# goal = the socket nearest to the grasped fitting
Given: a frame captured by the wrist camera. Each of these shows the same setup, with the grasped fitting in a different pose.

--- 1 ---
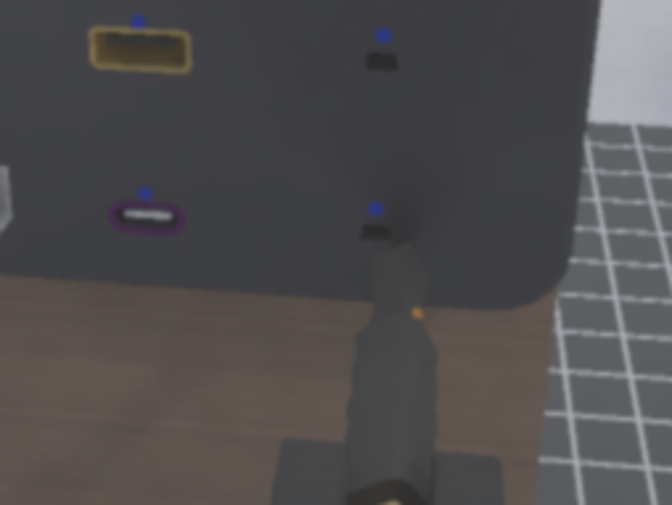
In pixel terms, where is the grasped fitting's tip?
(401, 252)
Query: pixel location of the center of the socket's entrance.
(375, 233)
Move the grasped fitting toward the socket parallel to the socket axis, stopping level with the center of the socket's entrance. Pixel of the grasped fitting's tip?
(401, 246)

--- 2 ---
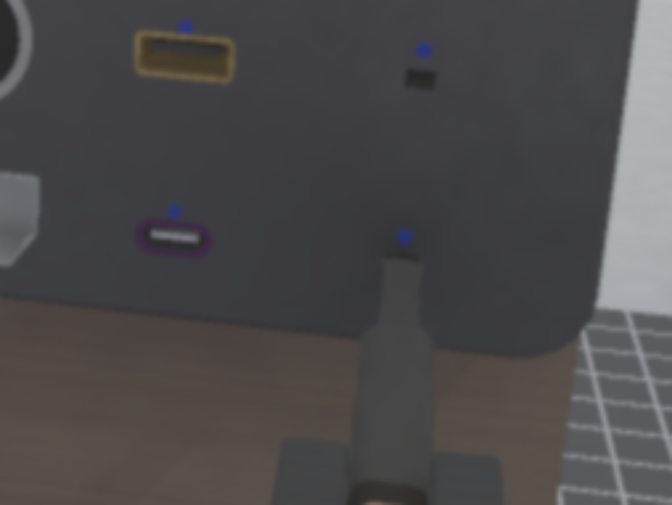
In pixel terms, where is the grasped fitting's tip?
(401, 265)
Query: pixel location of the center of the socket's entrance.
(402, 264)
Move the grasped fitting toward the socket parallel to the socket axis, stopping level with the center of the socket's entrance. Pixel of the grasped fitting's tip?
(401, 265)

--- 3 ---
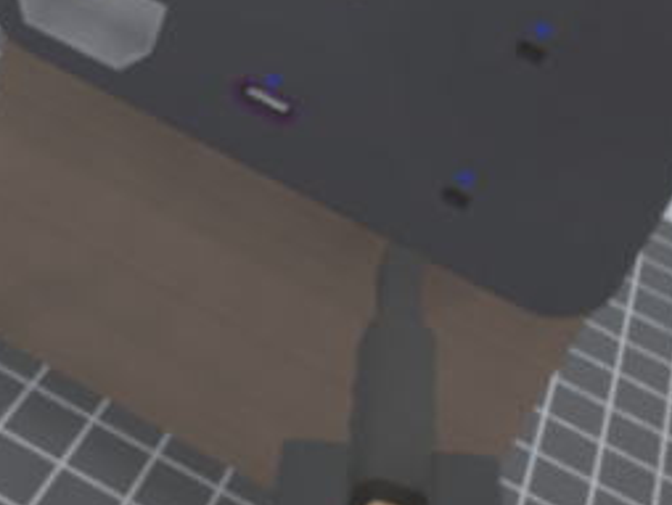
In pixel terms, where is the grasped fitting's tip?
(401, 252)
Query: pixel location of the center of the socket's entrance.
(455, 198)
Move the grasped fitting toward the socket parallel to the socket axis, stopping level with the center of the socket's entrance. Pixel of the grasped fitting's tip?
(434, 187)

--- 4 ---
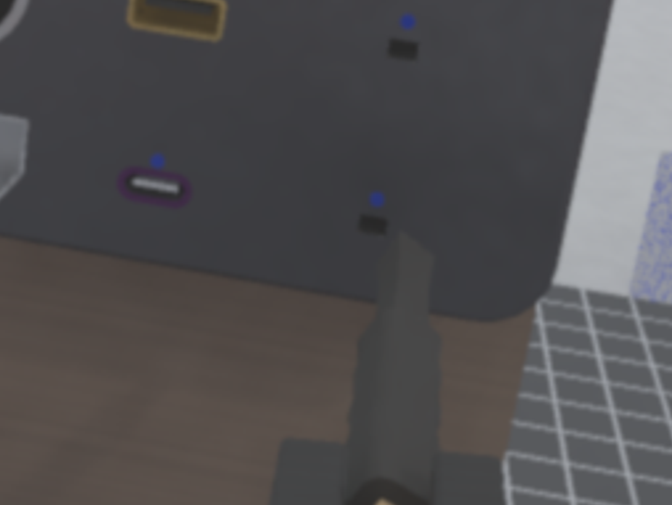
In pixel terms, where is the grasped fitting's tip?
(406, 243)
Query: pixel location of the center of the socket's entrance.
(372, 225)
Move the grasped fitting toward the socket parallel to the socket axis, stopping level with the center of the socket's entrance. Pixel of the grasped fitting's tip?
(407, 219)

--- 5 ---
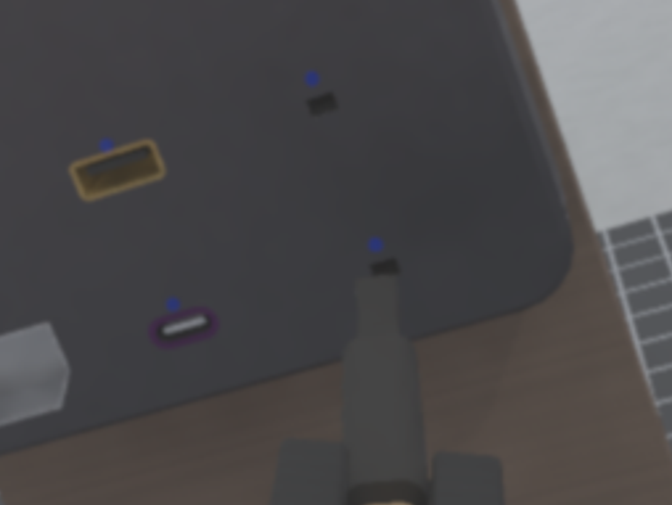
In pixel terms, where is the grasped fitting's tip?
(377, 282)
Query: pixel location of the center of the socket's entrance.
(385, 269)
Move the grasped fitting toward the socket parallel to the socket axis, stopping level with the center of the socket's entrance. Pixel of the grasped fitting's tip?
(379, 252)

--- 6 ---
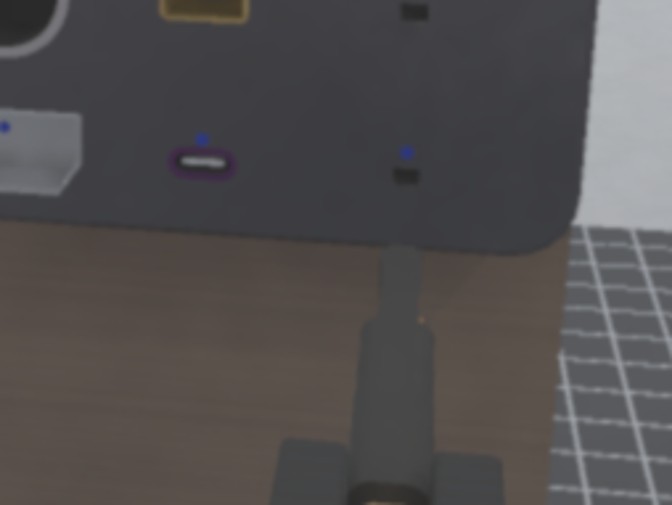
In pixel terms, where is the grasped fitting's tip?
(401, 252)
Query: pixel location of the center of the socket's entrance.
(405, 177)
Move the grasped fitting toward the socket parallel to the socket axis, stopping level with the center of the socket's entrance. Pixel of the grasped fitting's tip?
(405, 177)

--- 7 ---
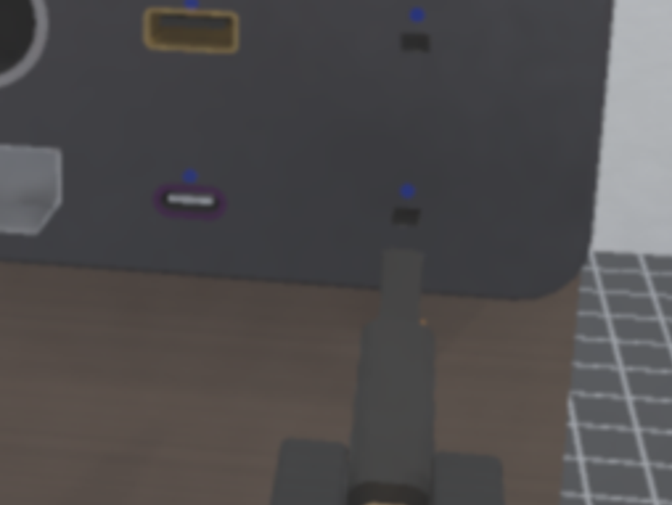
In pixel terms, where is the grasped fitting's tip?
(402, 255)
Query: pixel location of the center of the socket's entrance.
(406, 216)
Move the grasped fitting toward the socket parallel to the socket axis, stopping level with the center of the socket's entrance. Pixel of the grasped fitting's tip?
(404, 217)

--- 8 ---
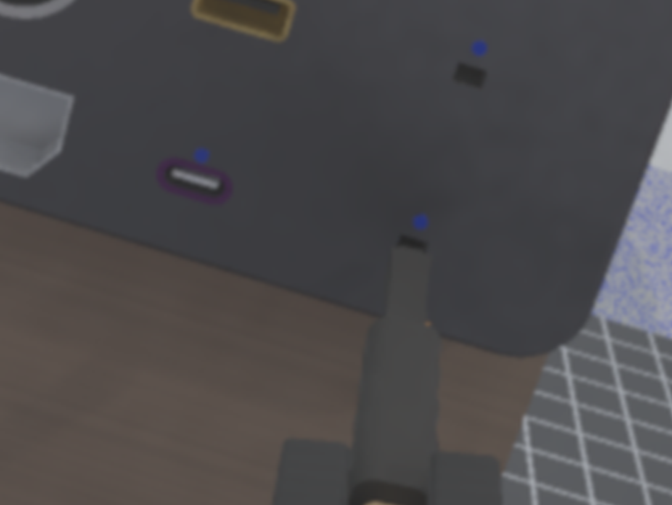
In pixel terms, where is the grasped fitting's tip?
(409, 254)
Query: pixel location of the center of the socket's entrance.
(412, 247)
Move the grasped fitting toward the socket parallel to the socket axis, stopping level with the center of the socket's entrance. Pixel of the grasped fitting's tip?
(409, 240)
